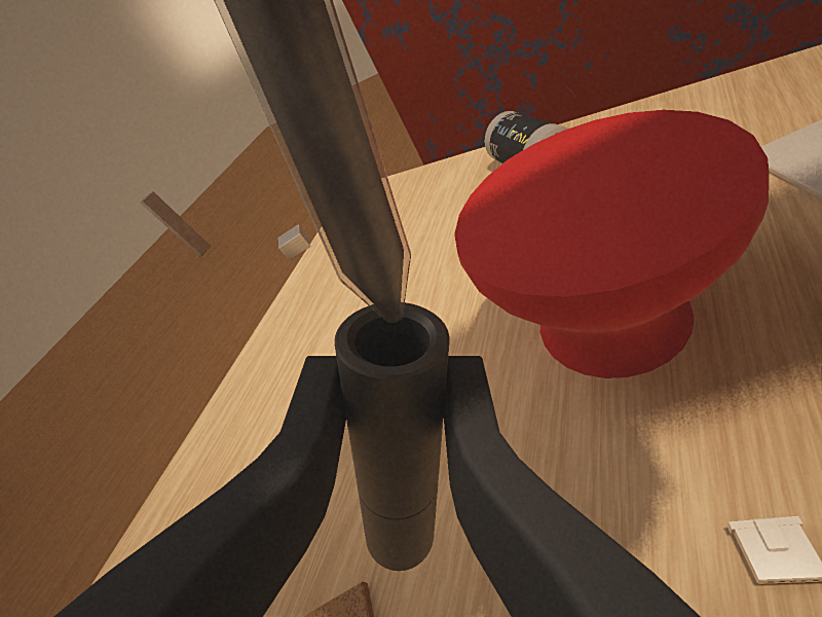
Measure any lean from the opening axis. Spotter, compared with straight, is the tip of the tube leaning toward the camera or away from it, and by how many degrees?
Toward the camera, 3.1°

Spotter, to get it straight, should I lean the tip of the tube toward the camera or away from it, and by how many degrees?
Away from the camera, 3.1°

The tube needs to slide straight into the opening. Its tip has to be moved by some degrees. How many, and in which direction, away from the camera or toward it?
3.1 degrees, away from the camera.

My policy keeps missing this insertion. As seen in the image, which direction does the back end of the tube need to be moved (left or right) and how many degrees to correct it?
Right, 15.5 degrees

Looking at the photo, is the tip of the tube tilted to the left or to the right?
To the right.
